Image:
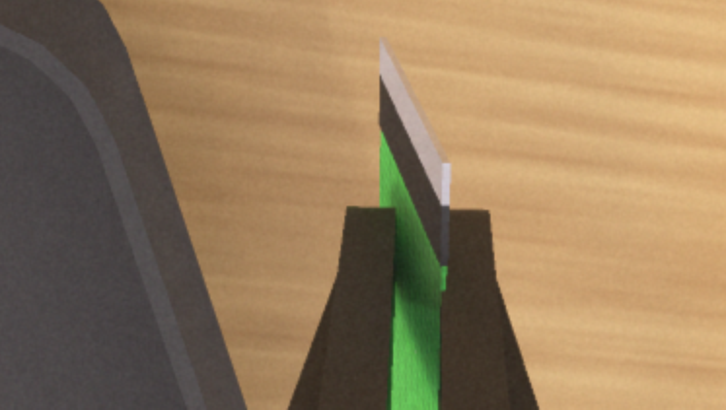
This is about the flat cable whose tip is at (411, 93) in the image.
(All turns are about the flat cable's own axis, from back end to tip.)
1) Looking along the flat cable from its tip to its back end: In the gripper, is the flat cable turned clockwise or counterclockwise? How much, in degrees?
13° counterclockwise
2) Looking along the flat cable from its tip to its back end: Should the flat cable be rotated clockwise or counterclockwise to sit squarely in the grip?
clockwise
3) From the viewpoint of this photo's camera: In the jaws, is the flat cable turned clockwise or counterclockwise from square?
counterclockwise
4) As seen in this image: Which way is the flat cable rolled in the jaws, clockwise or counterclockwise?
counterclockwise
